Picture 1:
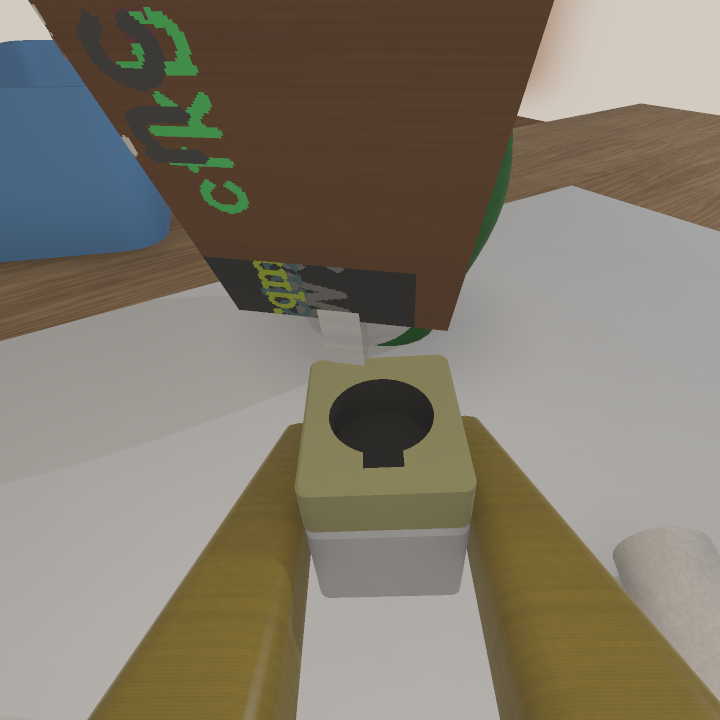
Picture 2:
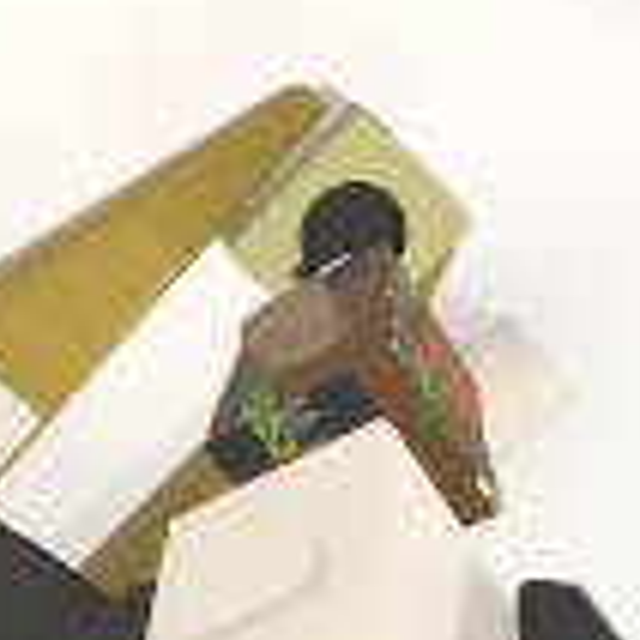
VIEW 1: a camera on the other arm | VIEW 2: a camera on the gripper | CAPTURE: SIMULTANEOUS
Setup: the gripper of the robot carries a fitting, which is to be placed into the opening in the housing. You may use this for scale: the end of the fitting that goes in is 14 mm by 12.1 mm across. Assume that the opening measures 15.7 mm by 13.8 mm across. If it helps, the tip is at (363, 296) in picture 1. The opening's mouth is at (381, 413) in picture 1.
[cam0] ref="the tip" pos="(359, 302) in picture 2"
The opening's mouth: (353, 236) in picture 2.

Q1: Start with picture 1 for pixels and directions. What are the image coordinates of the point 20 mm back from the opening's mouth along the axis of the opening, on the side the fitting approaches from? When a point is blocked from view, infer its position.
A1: (374, 277)
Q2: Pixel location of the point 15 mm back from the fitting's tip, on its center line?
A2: (349, 152)
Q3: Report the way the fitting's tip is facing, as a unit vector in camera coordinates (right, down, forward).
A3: [0.08, 0.53, 0.84]
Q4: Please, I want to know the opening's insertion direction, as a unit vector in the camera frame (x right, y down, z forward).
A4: [0.07, 0.78, 0.63]
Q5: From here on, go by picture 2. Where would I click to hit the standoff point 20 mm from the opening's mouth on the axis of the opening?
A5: (395, 276)
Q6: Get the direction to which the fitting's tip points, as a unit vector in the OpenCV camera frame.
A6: [-0.01, -0.50, 0.87]
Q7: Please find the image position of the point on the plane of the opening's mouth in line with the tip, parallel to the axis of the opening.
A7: (320, 257)
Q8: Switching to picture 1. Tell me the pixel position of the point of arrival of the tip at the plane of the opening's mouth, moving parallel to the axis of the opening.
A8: (373, 441)
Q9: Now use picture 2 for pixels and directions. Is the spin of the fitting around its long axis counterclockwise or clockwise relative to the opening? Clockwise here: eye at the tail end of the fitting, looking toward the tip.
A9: clockwise
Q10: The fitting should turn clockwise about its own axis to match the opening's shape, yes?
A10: no
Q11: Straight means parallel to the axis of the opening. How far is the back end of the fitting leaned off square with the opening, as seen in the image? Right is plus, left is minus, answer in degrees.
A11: -14°
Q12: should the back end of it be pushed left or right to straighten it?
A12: right
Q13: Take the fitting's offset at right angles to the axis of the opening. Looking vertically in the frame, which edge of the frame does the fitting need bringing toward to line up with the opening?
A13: The top edge
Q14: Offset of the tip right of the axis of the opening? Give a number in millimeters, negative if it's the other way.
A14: -4.2
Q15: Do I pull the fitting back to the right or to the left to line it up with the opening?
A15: right
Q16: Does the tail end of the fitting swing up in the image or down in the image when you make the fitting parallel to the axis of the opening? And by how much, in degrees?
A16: 12° up
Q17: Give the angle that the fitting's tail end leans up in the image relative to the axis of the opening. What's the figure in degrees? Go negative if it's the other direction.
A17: -12
